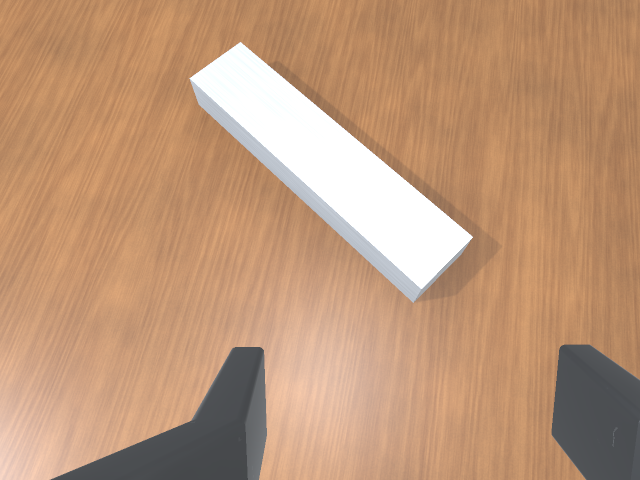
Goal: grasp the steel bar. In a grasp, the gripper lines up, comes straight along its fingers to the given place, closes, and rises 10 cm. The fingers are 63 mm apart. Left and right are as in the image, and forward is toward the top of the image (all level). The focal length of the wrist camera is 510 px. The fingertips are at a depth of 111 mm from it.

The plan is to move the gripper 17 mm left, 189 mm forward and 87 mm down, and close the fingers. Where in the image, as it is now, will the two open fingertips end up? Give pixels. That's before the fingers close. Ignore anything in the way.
[265, 34] and [387, 33]

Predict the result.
The fingers miss it, and close on air.

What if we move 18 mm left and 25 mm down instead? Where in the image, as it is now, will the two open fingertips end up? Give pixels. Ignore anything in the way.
[206, 404] and [447, 403]

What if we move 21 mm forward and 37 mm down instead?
[281, 335] and [491, 334]

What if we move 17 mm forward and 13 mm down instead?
[273, 330] and [521, 328]
